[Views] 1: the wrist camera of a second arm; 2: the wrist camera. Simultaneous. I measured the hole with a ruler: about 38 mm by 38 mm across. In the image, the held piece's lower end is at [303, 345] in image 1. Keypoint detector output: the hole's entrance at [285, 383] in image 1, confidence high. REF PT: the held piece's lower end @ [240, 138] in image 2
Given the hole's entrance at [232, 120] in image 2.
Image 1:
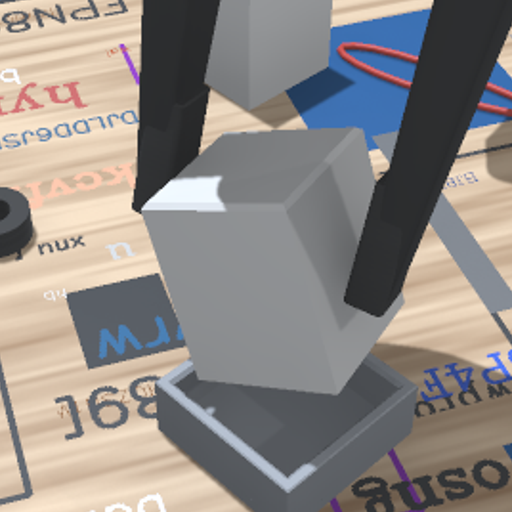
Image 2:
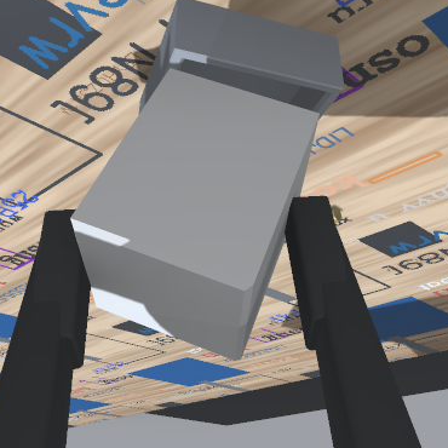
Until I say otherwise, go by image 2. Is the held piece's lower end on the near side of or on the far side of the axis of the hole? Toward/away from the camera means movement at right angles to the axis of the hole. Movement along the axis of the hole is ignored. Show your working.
Image 2: leading end at [240, 138], hole at [232, 120]
Image 1: leading end at [303, 345], hole at [285, 383]
Let g be the gap along the axis, d the offset away from image 2's camera, and s the offset to the right in image 2
s ≈ 1.9 mm
In image 2 it looks 4.5 mm out along the axis: 0.81 g + 0.58 d = 4.5
In image 1 it looks 9.3 mm out along the axis: 0.65 g - 0.7 d - 0.29 s = 9.3
Solving: g = 9.4 mm, d = -5.4 mm
Answer: Near side

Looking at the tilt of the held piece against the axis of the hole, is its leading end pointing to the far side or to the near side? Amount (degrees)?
Far side, 8 degrees

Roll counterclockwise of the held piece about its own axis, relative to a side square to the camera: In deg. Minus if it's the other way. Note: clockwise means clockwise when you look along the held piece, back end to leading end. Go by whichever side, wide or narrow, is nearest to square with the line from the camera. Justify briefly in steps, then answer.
Across its leading end, its midline runs from [178, 118] to [304, 158]
Square to the camera, that would run from [179, 108] to [300, 168]
So it's rolled about 13° counterclockwise
Answer: 13

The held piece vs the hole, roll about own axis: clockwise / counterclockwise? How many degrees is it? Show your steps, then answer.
Across its leading end, its midline runs from [178, 118] to [304, 158]
Matched to the hole, that would run from [180, 105] to [298, 170]
So it's rolled about 18° counterclockwise
Answer: Counterclockwise, 18 degrees

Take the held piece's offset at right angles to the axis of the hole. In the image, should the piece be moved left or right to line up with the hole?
Left

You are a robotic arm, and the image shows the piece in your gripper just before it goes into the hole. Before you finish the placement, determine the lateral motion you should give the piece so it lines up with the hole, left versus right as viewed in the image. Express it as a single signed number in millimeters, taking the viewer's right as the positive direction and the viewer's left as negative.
-1.9 mm

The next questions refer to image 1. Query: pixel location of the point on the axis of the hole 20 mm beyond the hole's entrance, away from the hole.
[288, 325]

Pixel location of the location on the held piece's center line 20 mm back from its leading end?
[282, 273]

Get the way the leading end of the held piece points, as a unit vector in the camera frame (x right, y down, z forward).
[0.28, 0.86, 0.43]

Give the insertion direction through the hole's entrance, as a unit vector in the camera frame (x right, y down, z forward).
[0.04, 0.73, 0.69]

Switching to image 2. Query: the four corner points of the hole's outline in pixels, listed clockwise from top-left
[184, 61], [326, 94], [270, 166], [148, 144]

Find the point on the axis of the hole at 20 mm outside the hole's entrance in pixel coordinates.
[232, 184]

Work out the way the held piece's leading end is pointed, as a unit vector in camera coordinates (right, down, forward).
[0.34, -0.71, 0.62]

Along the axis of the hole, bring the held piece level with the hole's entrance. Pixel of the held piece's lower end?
[239, 109]

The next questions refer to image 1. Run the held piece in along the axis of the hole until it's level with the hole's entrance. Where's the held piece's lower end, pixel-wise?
[301, 371]

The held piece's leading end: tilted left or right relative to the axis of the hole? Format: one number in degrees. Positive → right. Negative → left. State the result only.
16

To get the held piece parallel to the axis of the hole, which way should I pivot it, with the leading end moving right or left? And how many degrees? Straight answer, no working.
Left, 16 degrees
